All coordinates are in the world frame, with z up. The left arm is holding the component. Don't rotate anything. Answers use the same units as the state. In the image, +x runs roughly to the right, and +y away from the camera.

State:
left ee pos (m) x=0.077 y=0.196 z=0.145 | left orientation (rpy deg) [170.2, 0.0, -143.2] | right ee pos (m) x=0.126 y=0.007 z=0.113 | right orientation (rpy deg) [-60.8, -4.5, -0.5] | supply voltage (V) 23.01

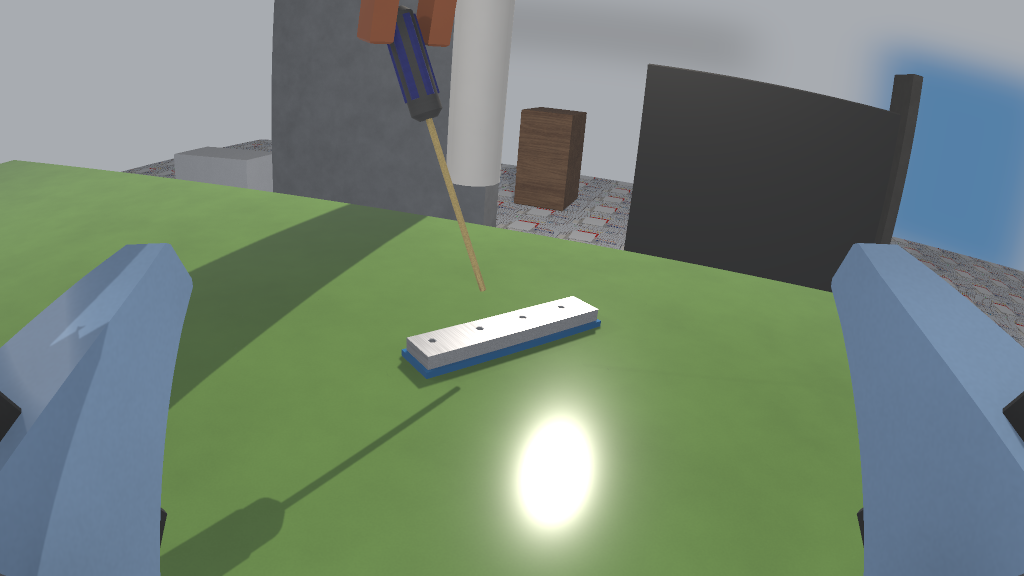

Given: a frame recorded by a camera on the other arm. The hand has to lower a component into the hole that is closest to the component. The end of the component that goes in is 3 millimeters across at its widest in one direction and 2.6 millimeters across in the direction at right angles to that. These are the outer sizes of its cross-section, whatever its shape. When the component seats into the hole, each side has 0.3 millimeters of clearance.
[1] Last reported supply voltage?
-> 23.01 V
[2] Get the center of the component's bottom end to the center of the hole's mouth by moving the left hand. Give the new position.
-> x=0.076 y=0.201 z=0.123
